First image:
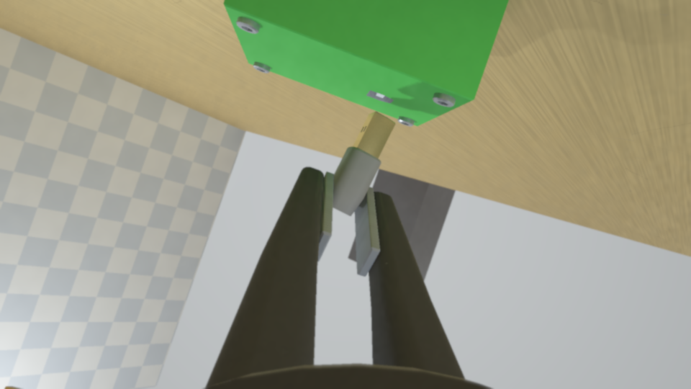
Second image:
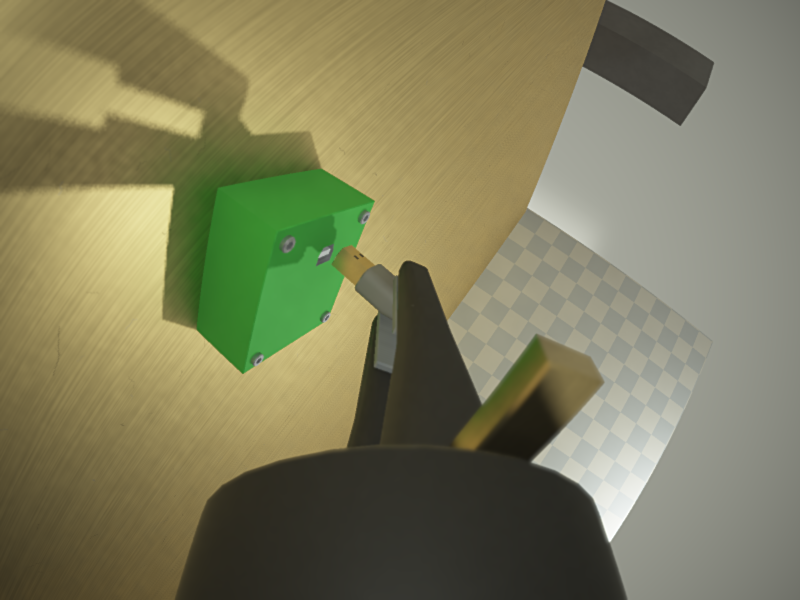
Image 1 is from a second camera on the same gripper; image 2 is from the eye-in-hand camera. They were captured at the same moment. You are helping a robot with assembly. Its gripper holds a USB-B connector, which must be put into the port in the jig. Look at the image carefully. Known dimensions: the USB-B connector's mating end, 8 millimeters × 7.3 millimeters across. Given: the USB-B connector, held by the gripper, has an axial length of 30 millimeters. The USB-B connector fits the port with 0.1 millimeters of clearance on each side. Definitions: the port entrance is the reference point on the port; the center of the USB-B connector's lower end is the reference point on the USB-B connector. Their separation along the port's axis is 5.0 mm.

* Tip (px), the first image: [382, 117]
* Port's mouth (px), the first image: [380, 97]
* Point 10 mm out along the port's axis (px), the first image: [368, 129]
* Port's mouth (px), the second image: [325, 254]
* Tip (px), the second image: [342, 254]
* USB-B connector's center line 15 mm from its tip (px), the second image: [373, 281]
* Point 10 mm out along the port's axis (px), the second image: [347, 269]
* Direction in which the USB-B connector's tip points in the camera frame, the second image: [-0.75, -0.65, 0.15]
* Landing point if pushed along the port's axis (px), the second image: [331, 246]
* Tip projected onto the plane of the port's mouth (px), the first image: [388, 101]
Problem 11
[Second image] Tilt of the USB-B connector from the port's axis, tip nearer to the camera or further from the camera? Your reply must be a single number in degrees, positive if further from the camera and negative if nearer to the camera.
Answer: -5
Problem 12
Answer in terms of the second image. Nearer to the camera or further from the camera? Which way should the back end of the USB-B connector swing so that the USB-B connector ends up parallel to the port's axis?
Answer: Nearer
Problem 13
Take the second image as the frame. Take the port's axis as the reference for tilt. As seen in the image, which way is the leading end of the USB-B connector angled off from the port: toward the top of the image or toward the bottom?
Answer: top
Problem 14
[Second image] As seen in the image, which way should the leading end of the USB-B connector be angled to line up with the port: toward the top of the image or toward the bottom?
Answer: bottom
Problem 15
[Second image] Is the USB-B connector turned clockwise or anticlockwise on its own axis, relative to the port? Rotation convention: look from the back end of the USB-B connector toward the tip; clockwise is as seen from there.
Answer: Clockwise
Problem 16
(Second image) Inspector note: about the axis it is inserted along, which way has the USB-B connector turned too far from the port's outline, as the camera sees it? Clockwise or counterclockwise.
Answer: clockwise
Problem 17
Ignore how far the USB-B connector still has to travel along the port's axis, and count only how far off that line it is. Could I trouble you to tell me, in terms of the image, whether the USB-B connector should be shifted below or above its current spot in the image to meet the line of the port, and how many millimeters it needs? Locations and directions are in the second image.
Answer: Below, 3.4 mm
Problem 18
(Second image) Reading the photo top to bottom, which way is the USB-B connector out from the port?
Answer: Toward the top
